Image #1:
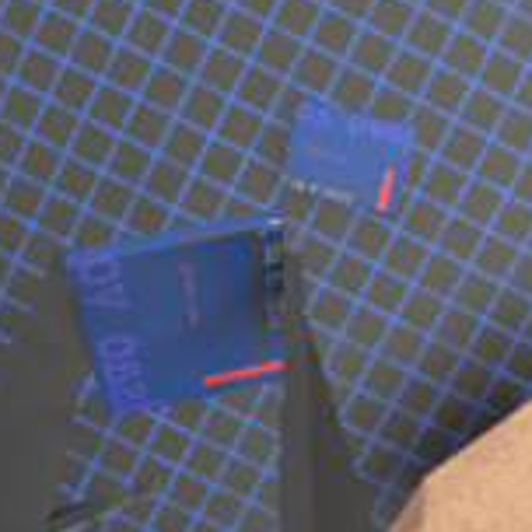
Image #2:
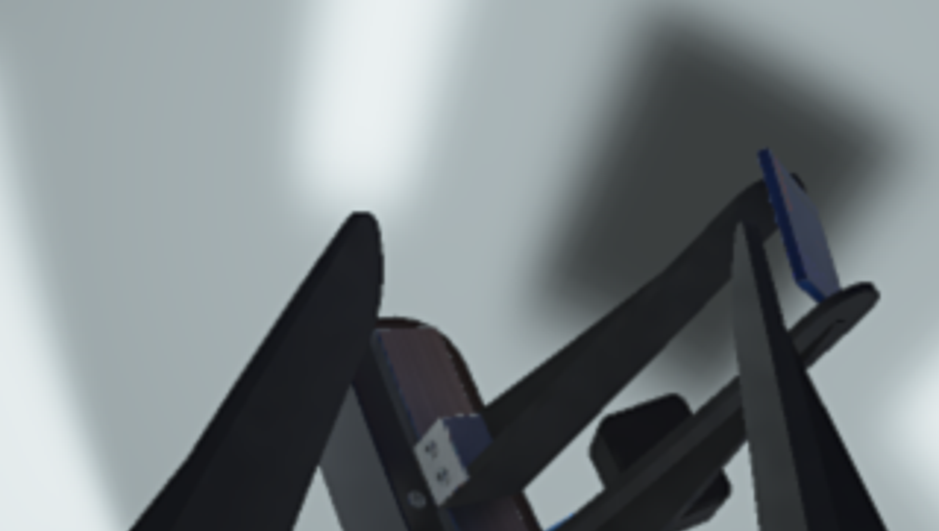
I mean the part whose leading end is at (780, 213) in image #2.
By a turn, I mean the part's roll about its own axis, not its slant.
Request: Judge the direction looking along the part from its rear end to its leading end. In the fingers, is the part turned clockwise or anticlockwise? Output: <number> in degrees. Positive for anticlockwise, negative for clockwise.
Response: 16
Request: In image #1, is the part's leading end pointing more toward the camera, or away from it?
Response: Away
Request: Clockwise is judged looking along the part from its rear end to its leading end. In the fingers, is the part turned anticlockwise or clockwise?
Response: Anticlockwise
